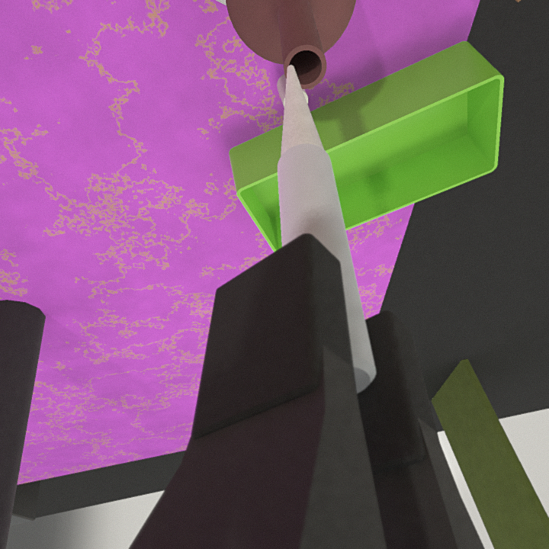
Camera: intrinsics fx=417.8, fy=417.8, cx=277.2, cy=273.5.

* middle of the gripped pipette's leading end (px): (290, 68)
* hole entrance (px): (305, 67)
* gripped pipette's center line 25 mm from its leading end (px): (295, 106)
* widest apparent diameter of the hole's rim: 35 px
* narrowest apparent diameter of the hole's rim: 32 px
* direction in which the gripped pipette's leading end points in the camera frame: [-0.04, -0.75, 0.66]
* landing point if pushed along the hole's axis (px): (288, 52)
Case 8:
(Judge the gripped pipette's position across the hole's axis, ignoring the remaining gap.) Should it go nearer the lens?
No
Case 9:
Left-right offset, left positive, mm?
4.8 mm
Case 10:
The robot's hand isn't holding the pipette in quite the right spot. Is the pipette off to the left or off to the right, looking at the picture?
It's off to the left.
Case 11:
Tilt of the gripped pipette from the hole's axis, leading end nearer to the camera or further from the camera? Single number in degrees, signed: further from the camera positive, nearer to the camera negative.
0
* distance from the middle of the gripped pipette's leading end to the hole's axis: 7.9 mm
